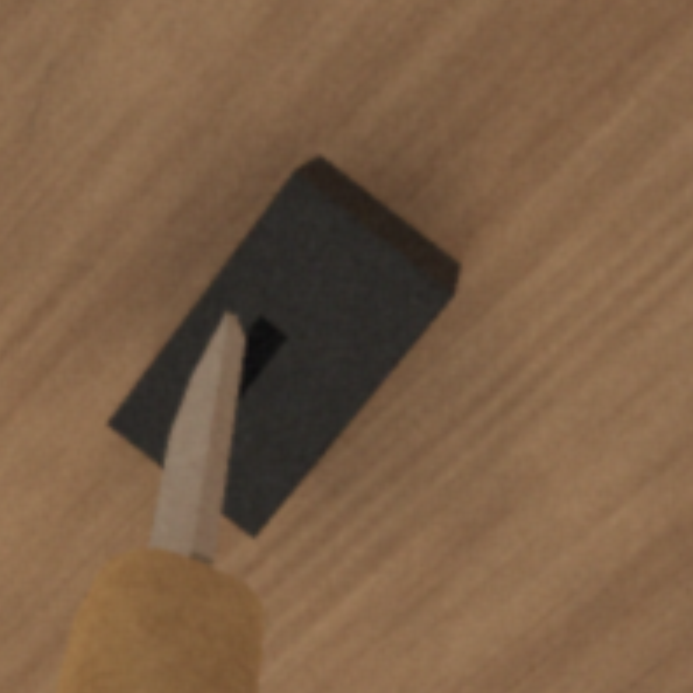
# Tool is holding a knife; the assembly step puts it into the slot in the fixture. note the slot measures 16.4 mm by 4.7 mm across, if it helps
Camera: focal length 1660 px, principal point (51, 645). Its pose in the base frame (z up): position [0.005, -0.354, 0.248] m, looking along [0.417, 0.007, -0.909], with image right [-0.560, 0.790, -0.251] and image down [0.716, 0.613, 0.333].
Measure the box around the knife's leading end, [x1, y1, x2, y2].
[191, 311, 235, 381]
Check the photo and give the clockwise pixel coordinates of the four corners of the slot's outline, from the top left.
(260, 315), (288, 337), (212, 434), (184, 413)
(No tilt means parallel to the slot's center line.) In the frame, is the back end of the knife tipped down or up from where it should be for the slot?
down
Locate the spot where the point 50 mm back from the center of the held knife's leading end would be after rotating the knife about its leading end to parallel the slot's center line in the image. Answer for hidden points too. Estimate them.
(107, 458)
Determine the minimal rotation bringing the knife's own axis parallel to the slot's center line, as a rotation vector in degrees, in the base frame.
[16, -14, 0]
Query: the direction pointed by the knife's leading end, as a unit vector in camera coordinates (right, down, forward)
[0.16, -0.65, 0.75]
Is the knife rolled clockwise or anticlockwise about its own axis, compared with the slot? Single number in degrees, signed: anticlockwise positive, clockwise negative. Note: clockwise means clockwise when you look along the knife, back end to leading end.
10
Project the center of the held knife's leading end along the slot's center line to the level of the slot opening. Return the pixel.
(269, 288)
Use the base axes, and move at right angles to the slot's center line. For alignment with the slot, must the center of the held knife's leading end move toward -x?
no
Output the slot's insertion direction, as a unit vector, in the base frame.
[0.00, 0.00, -1.00]
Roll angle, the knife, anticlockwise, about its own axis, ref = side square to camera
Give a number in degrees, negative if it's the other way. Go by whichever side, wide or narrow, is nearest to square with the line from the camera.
-17
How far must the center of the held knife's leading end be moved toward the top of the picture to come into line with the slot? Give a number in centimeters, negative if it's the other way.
-1.15
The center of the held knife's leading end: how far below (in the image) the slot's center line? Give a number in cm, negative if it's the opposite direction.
-1.15
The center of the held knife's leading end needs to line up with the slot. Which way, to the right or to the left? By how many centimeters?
left, 0.39 cm
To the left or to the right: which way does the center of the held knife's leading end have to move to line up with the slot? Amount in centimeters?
left, 0.39 cm
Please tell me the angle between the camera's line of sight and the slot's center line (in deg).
14°
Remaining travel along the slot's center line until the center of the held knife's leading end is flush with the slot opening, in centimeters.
Can't tell exactly from nearly end-on: roughly 3.60 to 6.00 cm. A side view would settle it.
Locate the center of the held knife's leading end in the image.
(213, 347)
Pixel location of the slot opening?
(235, 375)
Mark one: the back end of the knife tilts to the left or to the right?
right
